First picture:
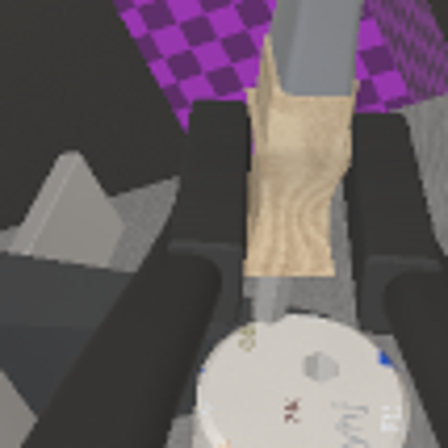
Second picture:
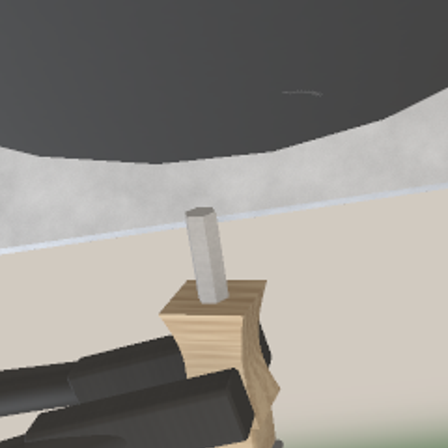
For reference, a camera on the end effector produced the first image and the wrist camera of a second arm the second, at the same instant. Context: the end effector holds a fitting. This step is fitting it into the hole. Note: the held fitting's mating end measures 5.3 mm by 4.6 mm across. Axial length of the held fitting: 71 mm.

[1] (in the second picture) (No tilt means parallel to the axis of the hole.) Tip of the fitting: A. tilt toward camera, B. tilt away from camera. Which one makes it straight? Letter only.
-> B
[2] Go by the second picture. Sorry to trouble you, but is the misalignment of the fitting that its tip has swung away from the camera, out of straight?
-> No
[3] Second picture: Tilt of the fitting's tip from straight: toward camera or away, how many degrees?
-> Toward, 2°
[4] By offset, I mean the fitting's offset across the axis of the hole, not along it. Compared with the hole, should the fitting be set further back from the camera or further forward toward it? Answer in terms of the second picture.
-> Further back
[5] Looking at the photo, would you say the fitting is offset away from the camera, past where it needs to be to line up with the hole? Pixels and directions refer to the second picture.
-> No
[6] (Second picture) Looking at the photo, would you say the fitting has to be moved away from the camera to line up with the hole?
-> Yes
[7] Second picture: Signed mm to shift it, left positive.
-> -6.0 mm
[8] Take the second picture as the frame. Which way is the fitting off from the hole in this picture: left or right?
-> left
